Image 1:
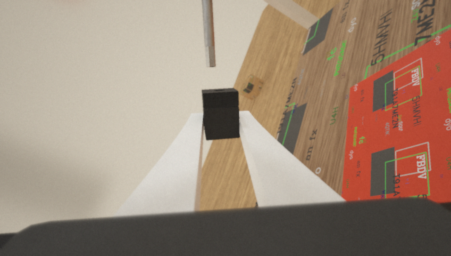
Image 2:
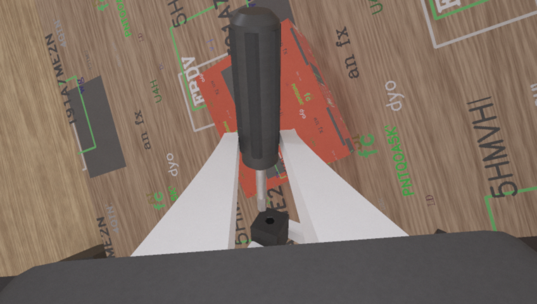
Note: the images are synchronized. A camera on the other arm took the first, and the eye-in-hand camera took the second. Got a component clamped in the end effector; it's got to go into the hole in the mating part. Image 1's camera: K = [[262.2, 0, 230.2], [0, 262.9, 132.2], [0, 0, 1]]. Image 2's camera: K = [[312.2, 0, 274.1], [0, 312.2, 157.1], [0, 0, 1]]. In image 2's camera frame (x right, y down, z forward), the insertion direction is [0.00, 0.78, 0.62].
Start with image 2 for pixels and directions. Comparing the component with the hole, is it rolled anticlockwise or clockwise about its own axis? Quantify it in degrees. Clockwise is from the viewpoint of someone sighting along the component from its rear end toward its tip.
Hard to tell from this view: probably between 4° clockwise and 24° anticlockwise. A closer look or another angle would help.
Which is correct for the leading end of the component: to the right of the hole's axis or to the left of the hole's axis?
left
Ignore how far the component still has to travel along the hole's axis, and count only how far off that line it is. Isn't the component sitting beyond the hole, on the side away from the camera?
No
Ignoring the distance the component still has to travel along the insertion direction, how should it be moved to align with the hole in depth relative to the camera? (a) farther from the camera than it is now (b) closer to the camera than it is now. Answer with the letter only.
a
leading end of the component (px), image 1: (211, 67)
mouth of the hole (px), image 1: (219, 90)
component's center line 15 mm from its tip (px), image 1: (209, 36)
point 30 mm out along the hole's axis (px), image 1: (215, 27)
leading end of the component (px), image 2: (262, 208)
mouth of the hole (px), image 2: (270, 220)
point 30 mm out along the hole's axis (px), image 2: (269, 182)
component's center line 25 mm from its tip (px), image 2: (260, 174)
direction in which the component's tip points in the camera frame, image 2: [0.00, 0.78, 0.62]
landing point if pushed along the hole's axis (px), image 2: (262, 222)
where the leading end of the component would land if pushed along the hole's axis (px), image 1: (212, 90)
